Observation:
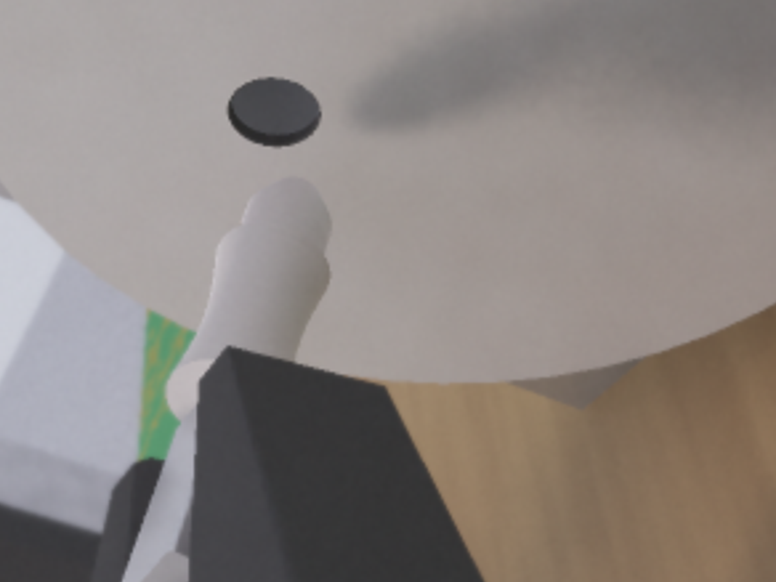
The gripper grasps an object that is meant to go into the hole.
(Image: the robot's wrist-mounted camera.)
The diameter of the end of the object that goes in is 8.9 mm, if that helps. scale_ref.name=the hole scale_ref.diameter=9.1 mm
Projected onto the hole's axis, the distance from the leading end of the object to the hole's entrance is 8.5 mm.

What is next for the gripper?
Swing the object's rear end 9° to the right and 6° away from the viewer, pivoting on its leading end. Shift the object 3.1 mm to the left and 3.1 mm toward the viewer. Then push it straight in.
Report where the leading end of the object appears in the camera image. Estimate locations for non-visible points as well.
[296, 197]
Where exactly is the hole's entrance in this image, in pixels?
[274, 113]
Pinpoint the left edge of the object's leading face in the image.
[270, 192]
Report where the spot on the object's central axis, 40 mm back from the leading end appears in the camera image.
[194, 499]
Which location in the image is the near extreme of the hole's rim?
[277, 79]
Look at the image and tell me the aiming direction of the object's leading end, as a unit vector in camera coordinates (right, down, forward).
[0.24, -0.75, 0.62]
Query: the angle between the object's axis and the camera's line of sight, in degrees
42°
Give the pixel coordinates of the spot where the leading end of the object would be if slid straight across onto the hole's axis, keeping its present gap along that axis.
[267, 173]
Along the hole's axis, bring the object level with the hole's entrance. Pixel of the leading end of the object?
[301, 137]
